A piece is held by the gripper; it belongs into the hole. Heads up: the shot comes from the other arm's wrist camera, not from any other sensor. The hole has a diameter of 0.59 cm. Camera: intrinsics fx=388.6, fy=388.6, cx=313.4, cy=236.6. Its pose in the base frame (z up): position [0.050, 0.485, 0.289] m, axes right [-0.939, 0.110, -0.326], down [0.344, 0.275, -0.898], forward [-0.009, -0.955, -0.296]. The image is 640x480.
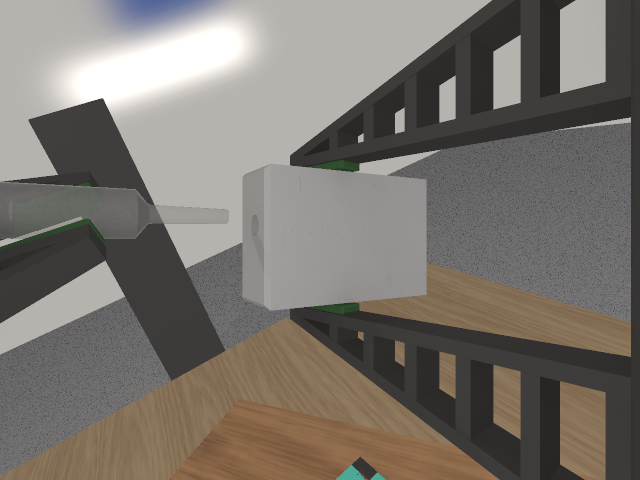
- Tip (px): x=227, y=216
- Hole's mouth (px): x=254, y=225
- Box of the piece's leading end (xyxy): [225, 209, 229, 223]
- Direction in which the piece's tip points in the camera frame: [0.87, 0.00, 0.50]
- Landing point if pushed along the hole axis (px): x=248, y=216
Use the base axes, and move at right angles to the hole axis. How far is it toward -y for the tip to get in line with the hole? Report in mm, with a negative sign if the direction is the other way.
-5.2
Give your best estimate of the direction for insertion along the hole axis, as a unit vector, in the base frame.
[-0.82, -0.38, -0.43]
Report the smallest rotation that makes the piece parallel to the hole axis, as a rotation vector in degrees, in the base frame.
[0, 0, 0]
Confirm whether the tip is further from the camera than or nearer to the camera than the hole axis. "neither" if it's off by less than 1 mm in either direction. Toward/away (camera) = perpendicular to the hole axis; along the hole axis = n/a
Further
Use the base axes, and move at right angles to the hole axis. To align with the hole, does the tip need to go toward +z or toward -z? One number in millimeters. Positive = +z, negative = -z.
-1.8
